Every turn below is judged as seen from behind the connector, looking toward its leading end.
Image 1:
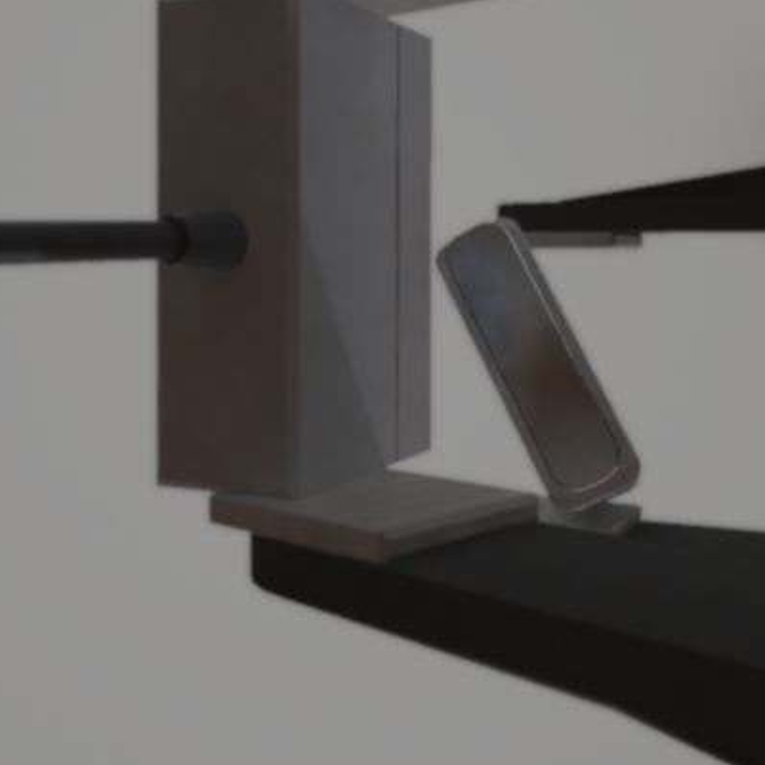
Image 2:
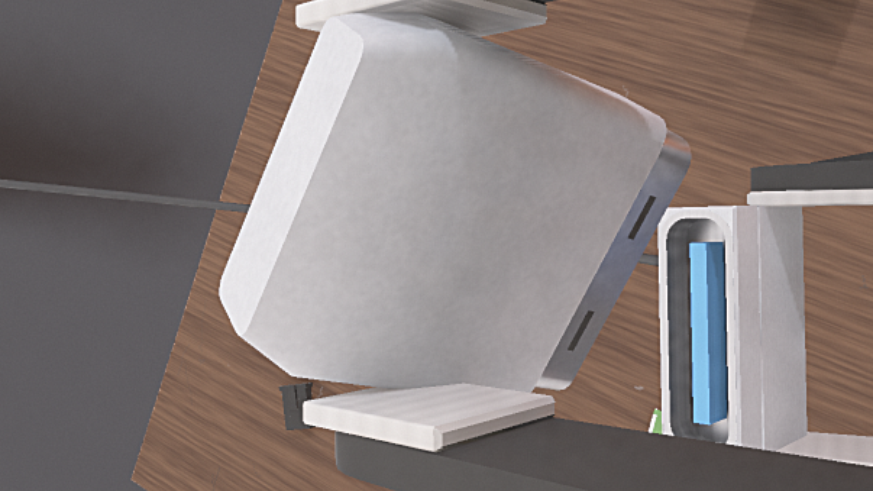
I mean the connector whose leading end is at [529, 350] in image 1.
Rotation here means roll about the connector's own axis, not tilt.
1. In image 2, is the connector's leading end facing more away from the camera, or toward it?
Away
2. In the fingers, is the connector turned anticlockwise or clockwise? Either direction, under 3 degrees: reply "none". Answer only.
Clockwise
